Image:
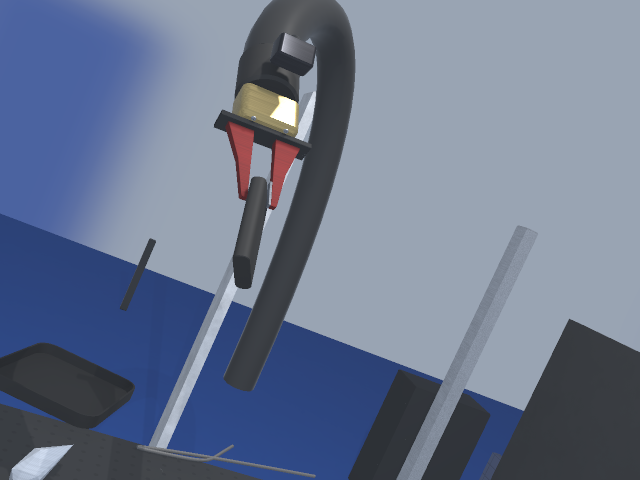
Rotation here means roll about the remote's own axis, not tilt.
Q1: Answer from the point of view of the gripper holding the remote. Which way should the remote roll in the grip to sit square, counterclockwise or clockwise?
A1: Counterclockwise

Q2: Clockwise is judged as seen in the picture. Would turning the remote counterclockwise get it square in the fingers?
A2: No

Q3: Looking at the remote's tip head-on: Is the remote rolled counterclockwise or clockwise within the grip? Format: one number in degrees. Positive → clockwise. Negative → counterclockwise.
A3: -26

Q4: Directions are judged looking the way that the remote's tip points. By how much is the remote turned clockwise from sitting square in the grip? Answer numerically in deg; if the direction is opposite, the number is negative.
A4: 26
